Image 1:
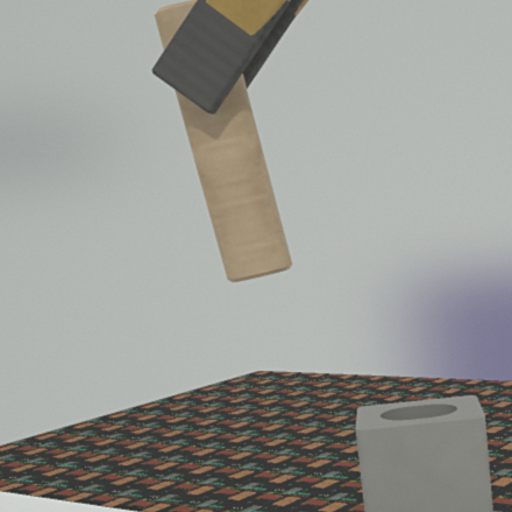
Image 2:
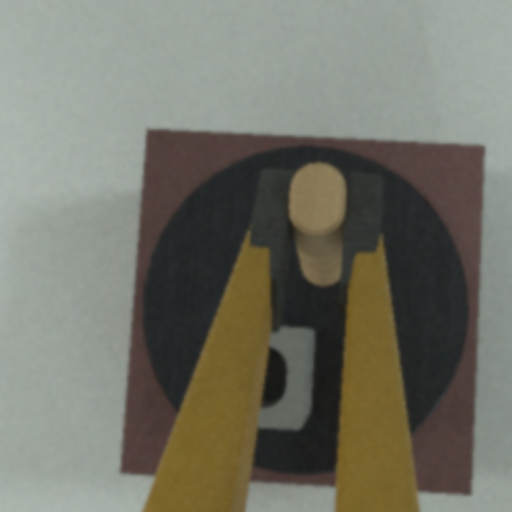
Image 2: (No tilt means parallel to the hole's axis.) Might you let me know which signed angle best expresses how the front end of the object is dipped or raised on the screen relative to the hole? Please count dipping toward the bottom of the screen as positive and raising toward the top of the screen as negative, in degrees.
+8°
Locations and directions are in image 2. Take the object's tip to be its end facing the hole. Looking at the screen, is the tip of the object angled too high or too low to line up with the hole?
Too low
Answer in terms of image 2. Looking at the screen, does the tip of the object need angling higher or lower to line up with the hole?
Higher
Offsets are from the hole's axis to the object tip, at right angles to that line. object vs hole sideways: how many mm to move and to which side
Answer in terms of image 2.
15.5 mm, left
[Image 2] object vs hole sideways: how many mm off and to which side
15.5 mm, right
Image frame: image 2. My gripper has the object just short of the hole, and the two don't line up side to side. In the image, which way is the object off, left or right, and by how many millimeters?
Right, 15.5 mm
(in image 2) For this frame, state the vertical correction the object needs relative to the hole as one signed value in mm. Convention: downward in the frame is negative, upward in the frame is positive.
-27.0 mm
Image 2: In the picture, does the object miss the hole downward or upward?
It misses upward in the picture.
